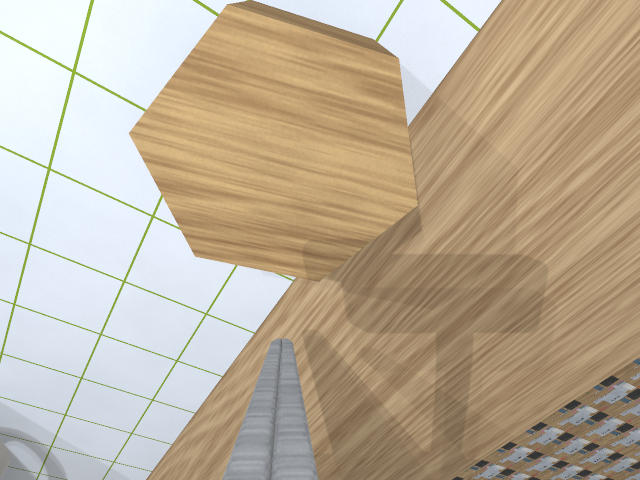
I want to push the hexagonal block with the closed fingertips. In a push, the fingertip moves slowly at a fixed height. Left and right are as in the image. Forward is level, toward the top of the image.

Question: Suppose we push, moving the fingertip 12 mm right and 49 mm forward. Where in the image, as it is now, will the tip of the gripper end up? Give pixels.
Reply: (310, 235)

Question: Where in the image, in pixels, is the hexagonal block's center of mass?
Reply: (286, 145)

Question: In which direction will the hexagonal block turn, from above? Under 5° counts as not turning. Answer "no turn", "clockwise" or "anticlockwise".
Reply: anticlockwise
